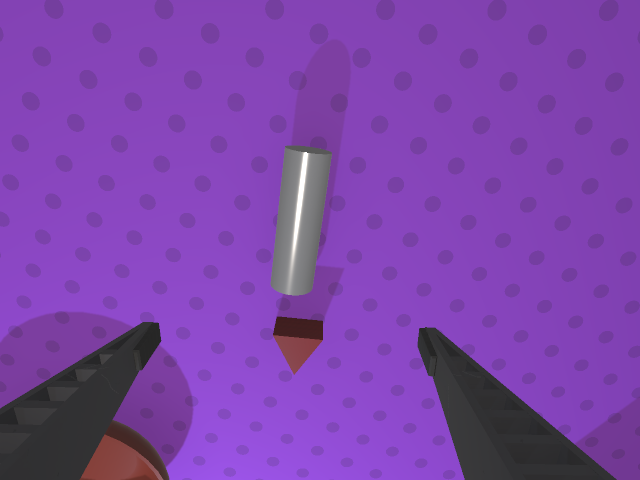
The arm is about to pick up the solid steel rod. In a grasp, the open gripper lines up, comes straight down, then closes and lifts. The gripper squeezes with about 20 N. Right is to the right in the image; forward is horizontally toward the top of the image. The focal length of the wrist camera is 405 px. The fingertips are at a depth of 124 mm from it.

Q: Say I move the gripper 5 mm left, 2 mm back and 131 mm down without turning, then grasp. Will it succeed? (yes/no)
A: yes
